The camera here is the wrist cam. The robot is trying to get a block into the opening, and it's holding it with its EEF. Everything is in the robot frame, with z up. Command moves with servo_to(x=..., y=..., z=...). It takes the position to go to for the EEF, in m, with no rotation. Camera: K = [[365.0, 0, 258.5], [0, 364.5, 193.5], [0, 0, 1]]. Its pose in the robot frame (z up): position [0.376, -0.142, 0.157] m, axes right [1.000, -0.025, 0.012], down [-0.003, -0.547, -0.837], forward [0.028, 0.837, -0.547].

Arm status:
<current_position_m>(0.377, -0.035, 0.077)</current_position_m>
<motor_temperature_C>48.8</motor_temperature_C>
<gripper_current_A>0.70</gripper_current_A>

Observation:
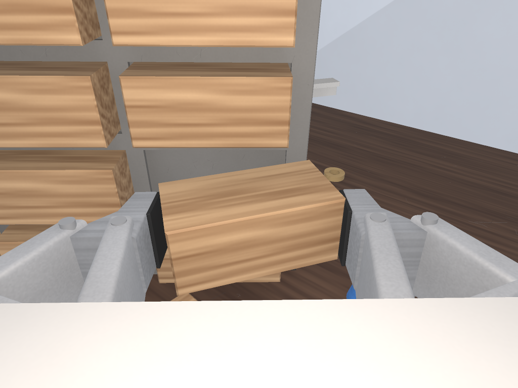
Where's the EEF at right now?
(0.377, -0.035, 0.077)
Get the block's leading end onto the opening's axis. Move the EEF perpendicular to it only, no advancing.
servo_to(x=0.367, y=-0.035, z=0.075)
